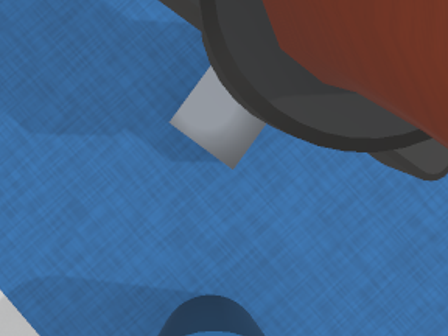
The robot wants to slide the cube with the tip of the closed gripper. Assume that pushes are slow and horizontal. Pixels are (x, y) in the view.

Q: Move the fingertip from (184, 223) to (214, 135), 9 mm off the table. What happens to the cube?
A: It slides along with almost no turn.
